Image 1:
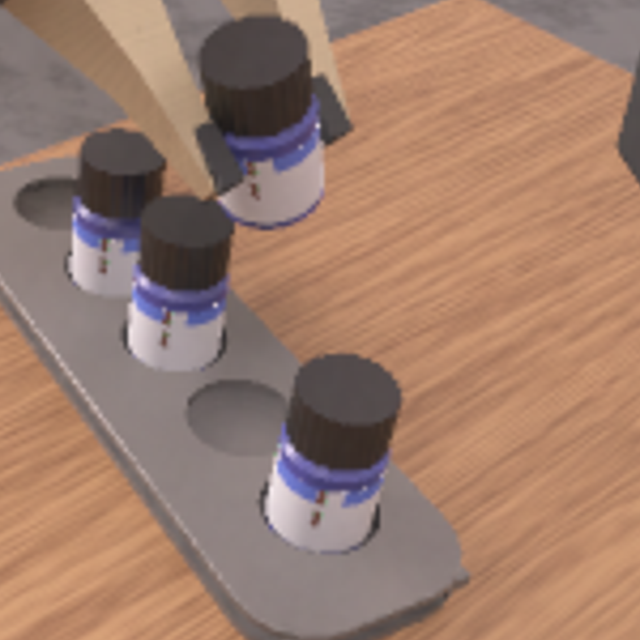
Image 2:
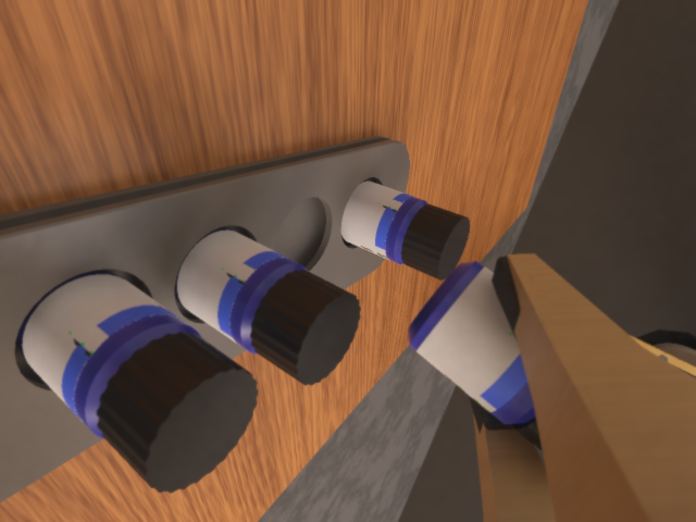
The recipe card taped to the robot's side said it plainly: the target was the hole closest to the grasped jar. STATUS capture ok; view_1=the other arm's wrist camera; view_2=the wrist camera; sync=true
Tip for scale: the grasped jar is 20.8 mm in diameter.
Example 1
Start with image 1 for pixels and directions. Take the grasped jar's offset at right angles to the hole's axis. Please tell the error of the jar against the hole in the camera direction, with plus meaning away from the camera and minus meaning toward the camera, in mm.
+16.5 mm
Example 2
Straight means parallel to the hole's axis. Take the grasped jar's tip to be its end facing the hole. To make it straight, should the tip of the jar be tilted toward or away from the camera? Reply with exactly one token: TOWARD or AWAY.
TOWARD
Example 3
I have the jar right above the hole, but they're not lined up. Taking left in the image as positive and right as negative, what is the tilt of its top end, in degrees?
12°
